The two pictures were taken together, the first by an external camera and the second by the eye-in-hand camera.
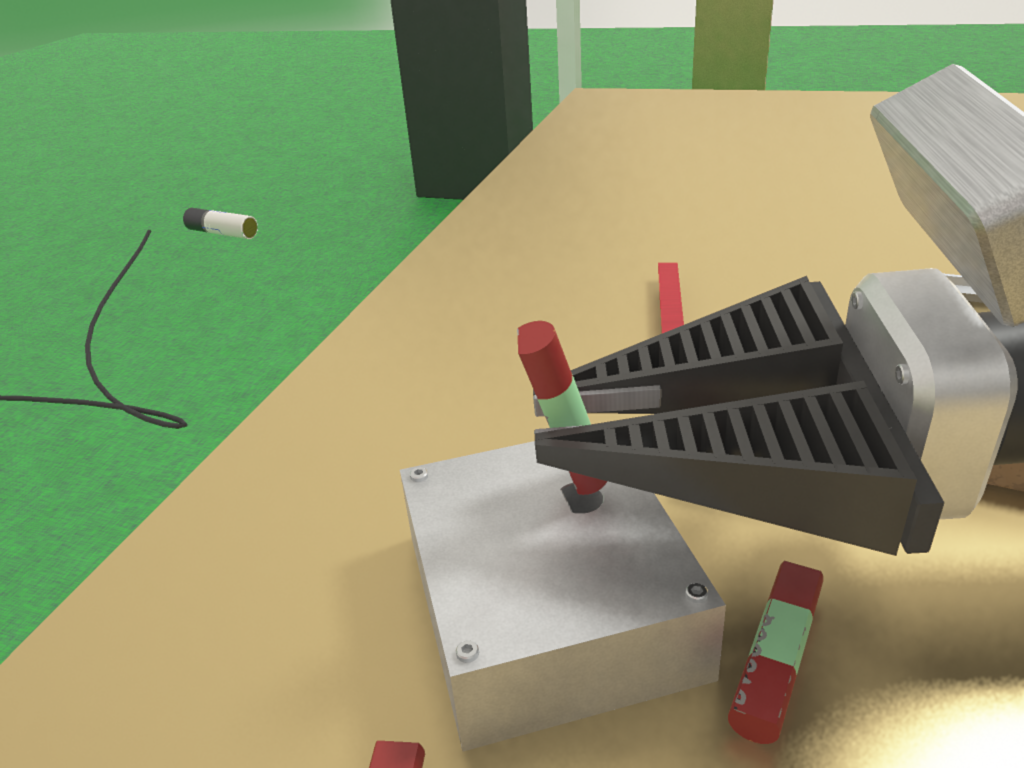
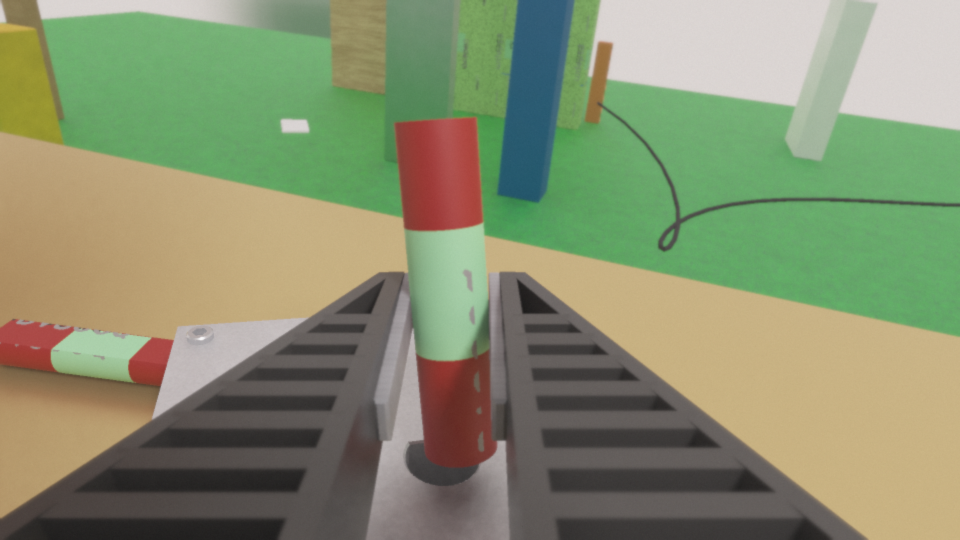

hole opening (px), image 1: [580, 497]
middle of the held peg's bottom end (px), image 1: [588, 477]
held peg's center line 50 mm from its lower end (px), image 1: [539, 356]
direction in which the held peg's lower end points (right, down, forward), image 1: [0.32, 0.71, 0.63]
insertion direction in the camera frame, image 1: [0.07, 0.84, 0.54]
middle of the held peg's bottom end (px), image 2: [461, 447]
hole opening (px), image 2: [442, 455]
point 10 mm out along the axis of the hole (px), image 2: [446, 413]
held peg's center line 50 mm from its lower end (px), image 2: [438, 164]
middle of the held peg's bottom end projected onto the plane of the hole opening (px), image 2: [459, 467]
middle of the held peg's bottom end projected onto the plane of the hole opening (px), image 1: [588, 490]

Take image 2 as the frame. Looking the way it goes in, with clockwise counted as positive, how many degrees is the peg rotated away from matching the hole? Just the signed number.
+15

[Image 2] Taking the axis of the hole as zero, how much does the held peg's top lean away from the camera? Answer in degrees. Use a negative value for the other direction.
+15

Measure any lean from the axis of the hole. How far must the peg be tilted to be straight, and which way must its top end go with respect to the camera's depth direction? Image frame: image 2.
15 degrees, top end toward the camera

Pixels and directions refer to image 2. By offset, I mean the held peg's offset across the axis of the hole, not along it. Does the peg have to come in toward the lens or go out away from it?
out

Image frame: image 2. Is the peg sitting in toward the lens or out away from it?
in

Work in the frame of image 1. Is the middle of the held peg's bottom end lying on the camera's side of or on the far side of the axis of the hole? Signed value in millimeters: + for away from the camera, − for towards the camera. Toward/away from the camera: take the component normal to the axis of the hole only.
+3.3
